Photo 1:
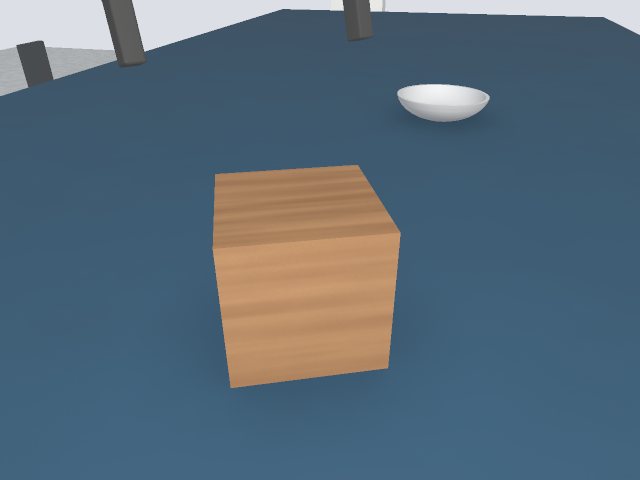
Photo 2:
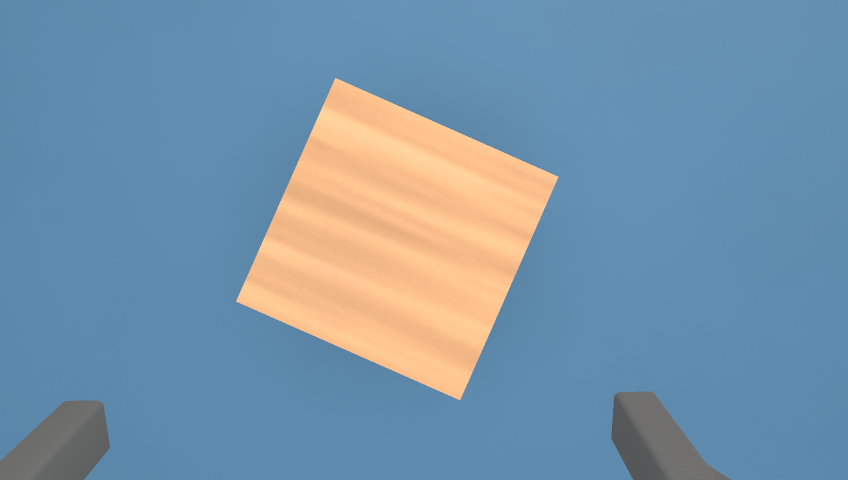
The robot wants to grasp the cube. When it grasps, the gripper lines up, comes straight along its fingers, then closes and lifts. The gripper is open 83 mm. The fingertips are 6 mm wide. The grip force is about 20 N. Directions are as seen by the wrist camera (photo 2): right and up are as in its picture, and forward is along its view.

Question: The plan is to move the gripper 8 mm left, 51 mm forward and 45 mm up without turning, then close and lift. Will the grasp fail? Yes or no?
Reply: Yes
